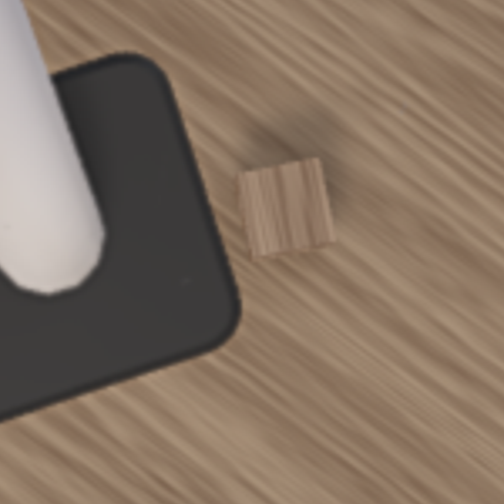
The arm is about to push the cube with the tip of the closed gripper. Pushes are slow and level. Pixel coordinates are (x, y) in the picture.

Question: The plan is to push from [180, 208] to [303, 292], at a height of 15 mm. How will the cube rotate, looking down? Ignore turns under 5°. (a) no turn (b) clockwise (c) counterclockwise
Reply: c
